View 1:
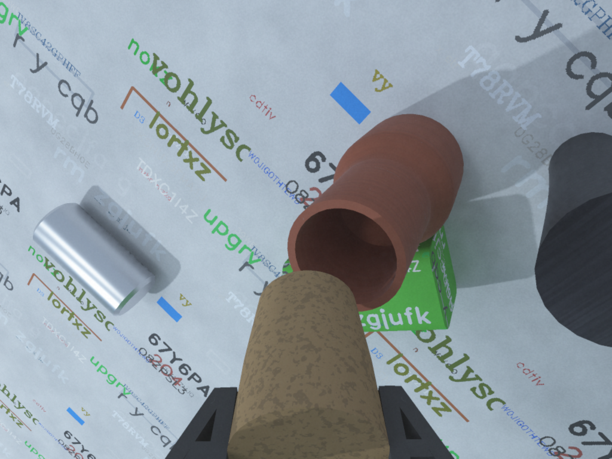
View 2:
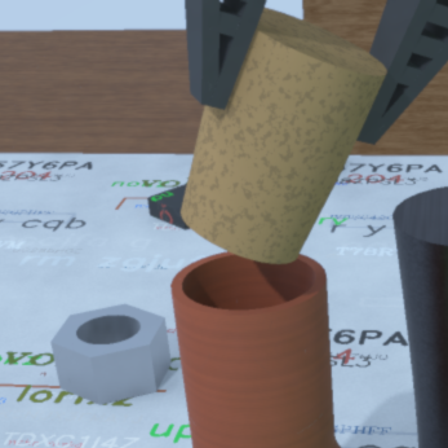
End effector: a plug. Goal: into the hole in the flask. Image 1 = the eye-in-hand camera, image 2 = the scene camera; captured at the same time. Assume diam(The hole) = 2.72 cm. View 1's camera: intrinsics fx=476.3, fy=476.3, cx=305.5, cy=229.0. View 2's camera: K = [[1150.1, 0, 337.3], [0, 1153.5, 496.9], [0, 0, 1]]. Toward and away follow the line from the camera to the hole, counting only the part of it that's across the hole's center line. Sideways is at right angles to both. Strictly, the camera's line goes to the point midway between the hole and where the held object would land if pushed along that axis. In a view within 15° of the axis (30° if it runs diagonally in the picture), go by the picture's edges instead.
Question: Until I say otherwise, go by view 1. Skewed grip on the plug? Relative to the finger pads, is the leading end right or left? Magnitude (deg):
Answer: 0°

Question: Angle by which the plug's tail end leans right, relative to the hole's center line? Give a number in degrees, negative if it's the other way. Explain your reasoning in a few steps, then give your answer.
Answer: Leading end at (307, 308)
30 mm back along its center line: (308, 420)
If it were straight, that would be at (246, 392)
The difference has a component of 66.6 px right
At about 5.39 px/mm, that's 66.6 / 5.39 = 12.4 mm
Its tail end leans asin(12.4 / 30) = 24° that way, so its leading end points left
Final answer: 24

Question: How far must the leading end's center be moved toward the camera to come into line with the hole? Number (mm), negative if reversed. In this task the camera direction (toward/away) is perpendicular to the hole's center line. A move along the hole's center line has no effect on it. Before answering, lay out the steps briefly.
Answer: View 1: leading end at (307, 308), hole at (343, 258)
View 2: leading end at (240, 232), hole at (248, 280)
Let g be the gap along the axis, d the offset away from view 1's camera, and s the offset to the right in view 1
s ≈ -0.3 mm
In view 1 it looks 14.9 mm out along the axis: 0.54 g + 0.84 d = 14.9
In view 2 it looks 8.9 mm out along the axis: 0.91 g - 0.41 d - 0.02 s = 8.9
Solving: g = 13.8 mm, d = 8.9 mm
Final answer: 8.9
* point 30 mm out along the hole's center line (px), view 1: (297, 323)
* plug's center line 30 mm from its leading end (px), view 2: (296, 79)
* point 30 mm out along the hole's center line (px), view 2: (234, 131)
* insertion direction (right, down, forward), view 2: [0.04, 0.81, 0.58]
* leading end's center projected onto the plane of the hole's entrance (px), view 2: (246, 299)
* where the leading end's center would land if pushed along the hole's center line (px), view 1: (326, 280)

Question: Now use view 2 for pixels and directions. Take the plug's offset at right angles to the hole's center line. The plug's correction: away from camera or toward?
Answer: Away from the camera.

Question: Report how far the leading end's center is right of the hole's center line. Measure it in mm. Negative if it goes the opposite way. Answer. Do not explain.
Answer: -0.7
